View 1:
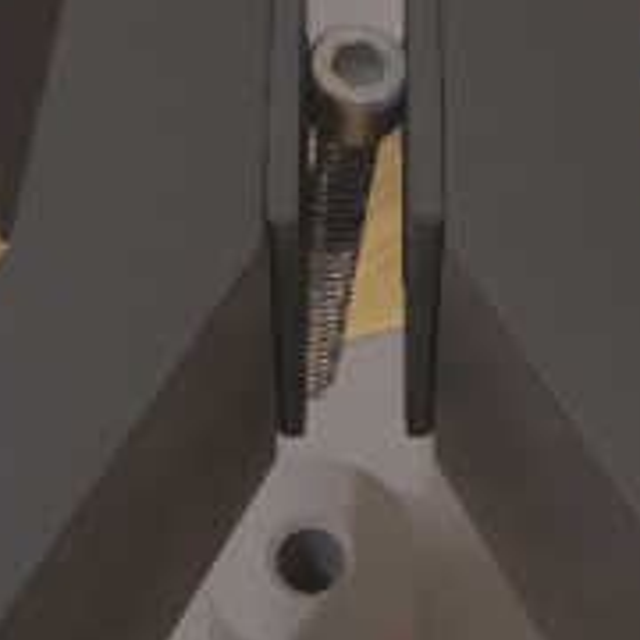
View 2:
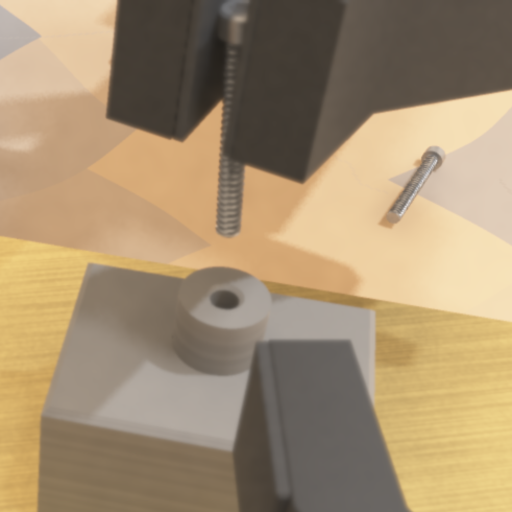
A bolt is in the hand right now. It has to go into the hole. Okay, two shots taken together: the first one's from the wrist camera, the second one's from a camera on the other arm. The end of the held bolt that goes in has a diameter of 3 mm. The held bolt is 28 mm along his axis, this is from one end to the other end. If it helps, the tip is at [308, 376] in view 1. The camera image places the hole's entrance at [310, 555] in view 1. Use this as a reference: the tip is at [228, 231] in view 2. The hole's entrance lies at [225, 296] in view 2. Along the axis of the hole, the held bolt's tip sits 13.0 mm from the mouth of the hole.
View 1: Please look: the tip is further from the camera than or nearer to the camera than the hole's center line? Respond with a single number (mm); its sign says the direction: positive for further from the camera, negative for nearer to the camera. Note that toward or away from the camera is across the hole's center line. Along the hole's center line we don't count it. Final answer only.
4

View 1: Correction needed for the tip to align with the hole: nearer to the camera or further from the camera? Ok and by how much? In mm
Nearer, 4 mm

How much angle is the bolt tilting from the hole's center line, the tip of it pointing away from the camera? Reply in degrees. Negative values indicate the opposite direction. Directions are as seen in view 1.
0.4

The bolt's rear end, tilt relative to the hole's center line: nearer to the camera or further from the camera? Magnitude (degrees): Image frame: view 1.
Nearer, 0.4 degrees

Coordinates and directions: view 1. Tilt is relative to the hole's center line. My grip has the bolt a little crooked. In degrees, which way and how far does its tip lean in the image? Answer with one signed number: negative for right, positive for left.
5.4°
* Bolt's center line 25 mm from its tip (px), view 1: [353, 98]
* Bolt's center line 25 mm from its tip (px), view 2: [240, 32]
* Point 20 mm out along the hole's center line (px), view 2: [248, 165]
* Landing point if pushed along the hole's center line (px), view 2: [213, 313]
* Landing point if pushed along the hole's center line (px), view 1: [311, 492]

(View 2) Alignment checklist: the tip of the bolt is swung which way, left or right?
right

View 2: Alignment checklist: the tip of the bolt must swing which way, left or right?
left
